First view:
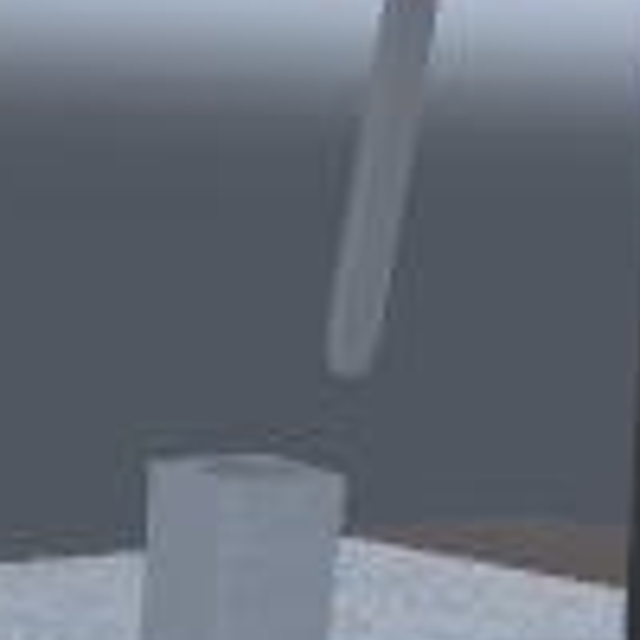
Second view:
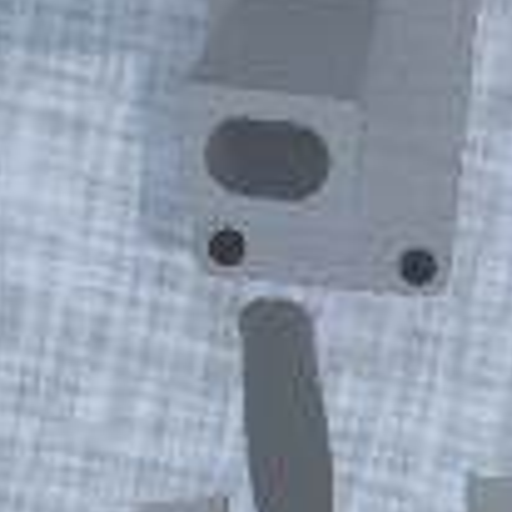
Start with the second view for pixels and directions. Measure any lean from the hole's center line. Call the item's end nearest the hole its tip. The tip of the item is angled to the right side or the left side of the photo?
It is angled to the left side.
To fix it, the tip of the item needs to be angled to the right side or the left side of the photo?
It needs to be angled to the right side.
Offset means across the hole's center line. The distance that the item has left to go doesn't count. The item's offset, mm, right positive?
5.6 mm
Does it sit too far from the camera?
Yes.
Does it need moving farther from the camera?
No.
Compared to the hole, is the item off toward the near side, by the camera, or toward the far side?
Toward the far side, 12.4 mm.
